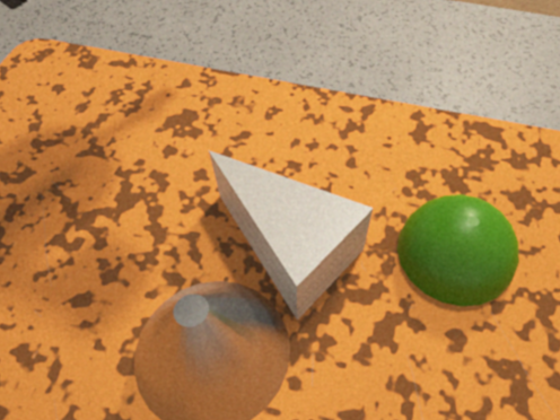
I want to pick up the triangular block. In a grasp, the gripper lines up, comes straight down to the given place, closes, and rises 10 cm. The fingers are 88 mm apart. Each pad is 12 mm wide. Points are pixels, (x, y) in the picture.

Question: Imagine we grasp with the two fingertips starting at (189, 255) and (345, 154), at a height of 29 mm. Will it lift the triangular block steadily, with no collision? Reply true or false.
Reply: true
